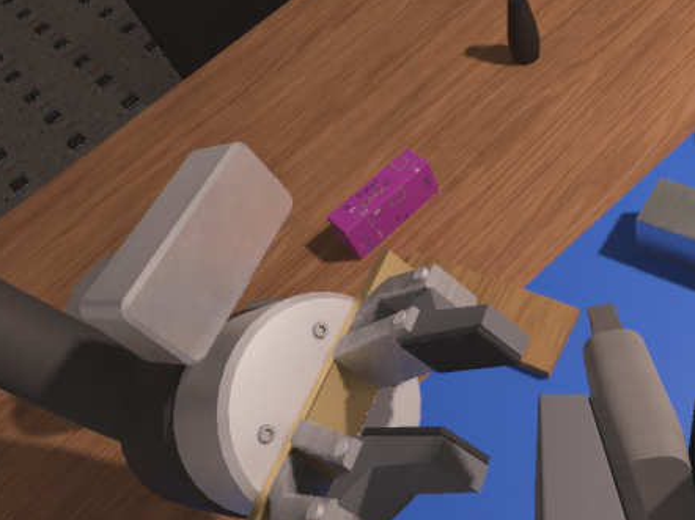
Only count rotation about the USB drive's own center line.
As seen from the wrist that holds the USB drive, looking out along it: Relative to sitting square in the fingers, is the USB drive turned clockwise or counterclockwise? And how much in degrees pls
counterclockwise, 13°
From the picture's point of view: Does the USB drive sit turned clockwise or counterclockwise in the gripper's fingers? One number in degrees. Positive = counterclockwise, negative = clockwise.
+13
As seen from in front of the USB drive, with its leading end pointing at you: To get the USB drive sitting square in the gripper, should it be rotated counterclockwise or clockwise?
counterclockwise
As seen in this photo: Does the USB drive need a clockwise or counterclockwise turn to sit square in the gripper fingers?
clockwise
